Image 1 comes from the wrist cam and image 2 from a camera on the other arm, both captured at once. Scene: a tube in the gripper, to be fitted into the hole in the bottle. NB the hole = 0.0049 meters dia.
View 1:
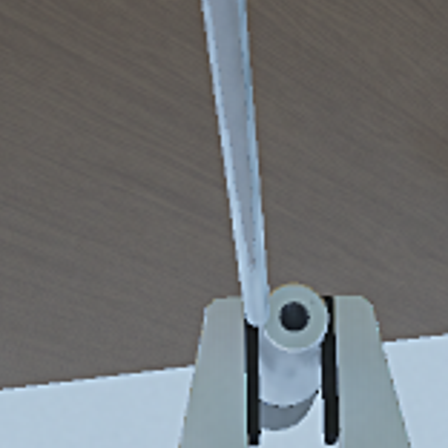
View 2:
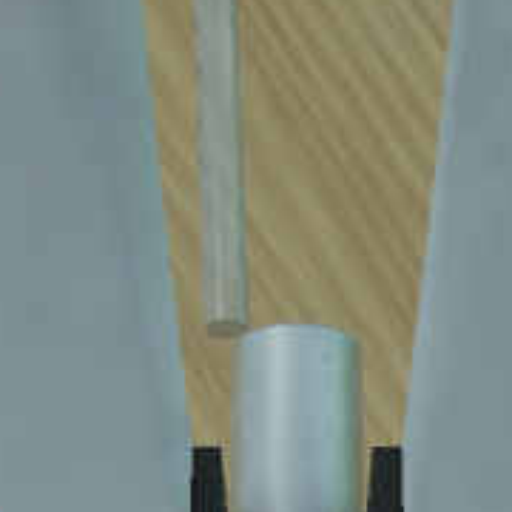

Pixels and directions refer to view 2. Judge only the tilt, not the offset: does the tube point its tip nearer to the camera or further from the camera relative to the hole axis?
Nearer

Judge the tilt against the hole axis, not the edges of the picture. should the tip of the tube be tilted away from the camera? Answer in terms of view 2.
yes

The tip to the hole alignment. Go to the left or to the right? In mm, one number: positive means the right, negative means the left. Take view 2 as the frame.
6

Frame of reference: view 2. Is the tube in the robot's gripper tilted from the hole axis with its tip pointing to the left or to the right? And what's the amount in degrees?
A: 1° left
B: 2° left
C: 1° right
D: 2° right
D

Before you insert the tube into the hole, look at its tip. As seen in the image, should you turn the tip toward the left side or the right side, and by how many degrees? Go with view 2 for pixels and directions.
The left side, 2 degrees
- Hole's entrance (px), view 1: (294, 316)
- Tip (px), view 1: (257, 313)
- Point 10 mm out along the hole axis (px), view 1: (297, 307)
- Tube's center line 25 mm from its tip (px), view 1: (253, 275)
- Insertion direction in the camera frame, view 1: [0.00, 0.32, 0.95]
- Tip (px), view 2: (226, 329)
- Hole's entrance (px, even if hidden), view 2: (297, 346)
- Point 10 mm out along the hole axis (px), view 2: (297, 238)
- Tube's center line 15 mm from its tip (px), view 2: (221, 175)
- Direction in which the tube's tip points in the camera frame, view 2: [0.04, 0.96, -0.28]
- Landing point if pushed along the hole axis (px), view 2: (226, 348)
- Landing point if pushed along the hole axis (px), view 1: (257, 315)

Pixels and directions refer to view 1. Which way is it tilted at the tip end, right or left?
right

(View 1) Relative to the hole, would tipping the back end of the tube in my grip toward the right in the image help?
Yes
